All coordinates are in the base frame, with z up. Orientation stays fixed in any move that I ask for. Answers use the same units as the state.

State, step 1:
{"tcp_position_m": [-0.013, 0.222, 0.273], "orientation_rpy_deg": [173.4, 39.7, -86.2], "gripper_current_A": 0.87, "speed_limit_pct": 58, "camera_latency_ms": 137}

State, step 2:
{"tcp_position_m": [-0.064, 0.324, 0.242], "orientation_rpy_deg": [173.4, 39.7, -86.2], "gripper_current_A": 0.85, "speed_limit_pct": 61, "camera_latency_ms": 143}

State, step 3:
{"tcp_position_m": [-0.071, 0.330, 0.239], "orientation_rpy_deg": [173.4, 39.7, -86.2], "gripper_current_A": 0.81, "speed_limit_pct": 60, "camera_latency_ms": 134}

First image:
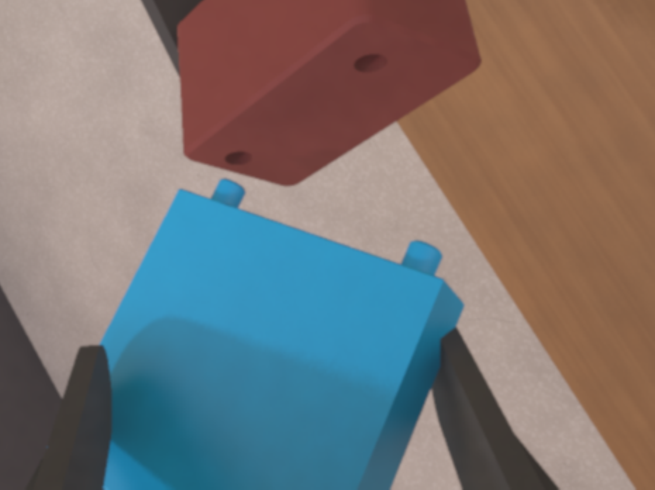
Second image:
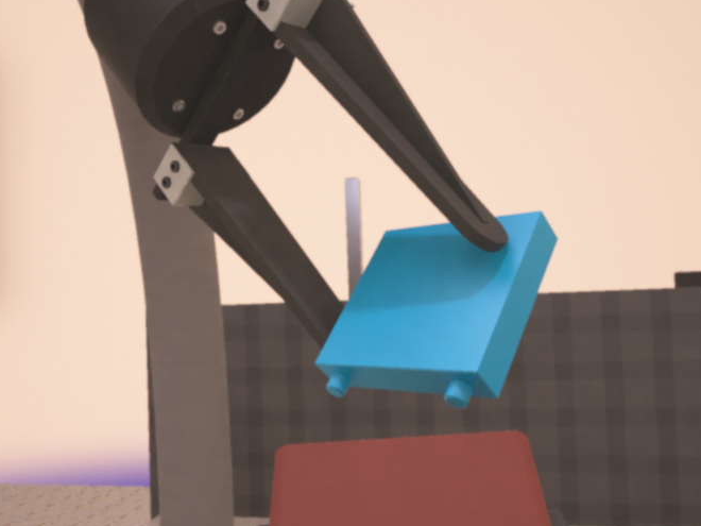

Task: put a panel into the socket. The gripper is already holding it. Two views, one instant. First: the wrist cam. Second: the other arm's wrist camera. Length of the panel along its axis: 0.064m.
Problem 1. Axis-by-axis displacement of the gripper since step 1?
[-0.058, 0.108, -0.034]
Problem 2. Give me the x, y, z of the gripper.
[-0.071, 0.330, 0.239]
